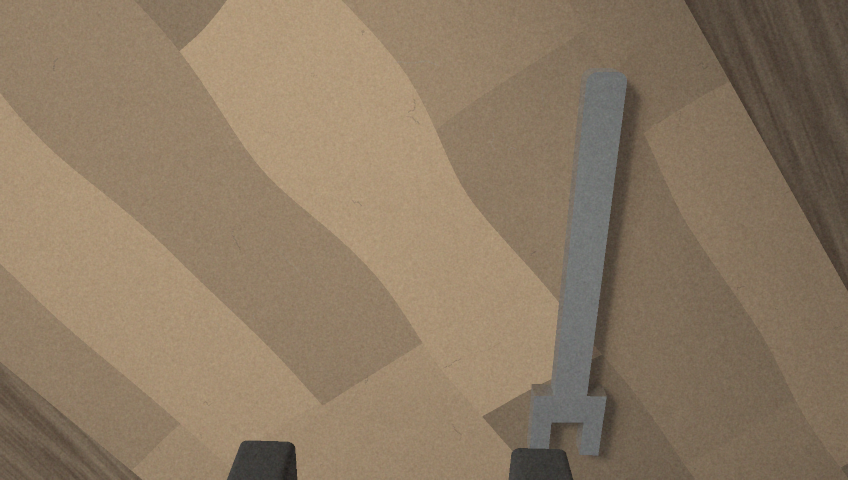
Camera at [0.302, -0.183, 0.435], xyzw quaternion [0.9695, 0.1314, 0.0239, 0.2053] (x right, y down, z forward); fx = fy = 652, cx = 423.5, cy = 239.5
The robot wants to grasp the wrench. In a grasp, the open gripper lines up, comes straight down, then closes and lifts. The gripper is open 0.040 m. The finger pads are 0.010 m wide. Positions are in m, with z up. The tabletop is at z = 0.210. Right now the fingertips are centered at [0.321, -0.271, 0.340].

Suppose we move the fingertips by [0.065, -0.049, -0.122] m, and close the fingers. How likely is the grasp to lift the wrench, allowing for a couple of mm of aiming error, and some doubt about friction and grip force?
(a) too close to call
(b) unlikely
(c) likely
b

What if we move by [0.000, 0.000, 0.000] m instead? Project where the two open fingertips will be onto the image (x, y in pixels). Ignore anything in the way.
[297, 467] and [508, 473]

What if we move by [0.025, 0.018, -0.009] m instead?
[448, 390] and [653, 396]

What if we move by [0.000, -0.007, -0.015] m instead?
[304, 440] and [490, 445]

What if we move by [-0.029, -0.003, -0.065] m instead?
[235, 284] and [379, 288]
